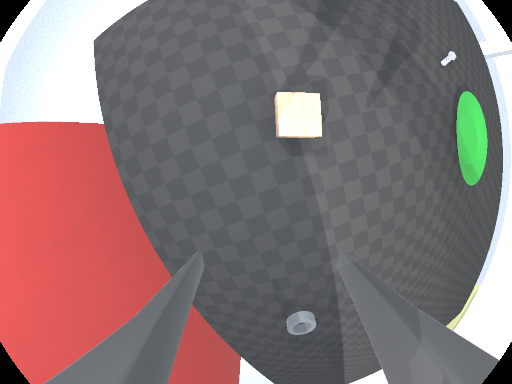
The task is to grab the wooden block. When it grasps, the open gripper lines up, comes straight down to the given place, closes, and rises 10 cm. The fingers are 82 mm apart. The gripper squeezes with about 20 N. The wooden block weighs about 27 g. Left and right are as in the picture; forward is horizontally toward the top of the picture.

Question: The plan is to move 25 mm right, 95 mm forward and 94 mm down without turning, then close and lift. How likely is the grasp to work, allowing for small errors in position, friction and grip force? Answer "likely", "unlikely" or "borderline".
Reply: likely

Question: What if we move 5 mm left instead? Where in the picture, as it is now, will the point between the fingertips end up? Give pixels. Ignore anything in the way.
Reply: (263, 262)

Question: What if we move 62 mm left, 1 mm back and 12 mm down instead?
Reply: (177, 248)

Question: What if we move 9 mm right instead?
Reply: (287, 261)

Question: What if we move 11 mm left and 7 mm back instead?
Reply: (253, 271)

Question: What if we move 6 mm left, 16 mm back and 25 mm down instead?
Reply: (260, 260)

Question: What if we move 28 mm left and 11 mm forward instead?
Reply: (223, 246)

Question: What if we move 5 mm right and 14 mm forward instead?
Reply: (282, 241)

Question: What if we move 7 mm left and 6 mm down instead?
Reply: (260, 256)
